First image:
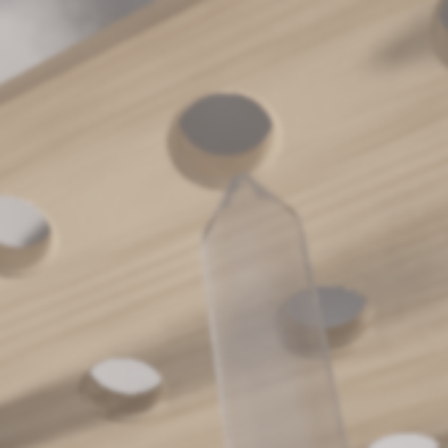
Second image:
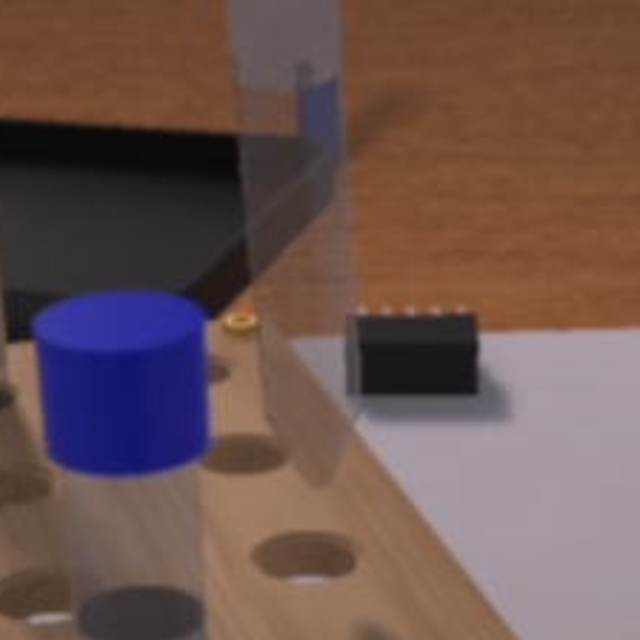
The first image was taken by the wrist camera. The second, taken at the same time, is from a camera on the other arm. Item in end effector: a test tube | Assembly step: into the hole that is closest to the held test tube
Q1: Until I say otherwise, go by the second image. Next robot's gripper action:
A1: Swing the test tube's tail end 3 degrees right and 8 degrees farther from the camera, pivoting on its leading end. Shift the test tube 1.4 mm left and 2.9 mm farther from the camera. Then slide it straight in.
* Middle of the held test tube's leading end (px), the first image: (242, 183)
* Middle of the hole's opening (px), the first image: (224, 142)
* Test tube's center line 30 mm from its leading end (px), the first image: (274, 373)
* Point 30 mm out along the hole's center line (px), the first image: (208, 311)
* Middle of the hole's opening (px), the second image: (307, 555)
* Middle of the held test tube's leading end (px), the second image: (318, 482)
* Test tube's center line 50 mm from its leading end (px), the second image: (286, 61)
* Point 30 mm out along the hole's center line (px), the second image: (302, 315)
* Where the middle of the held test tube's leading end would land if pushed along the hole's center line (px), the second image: (320, 566)
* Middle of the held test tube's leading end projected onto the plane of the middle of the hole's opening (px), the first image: (246, 127)
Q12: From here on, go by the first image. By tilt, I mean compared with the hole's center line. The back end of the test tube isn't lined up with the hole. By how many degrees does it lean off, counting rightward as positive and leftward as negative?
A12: +9°
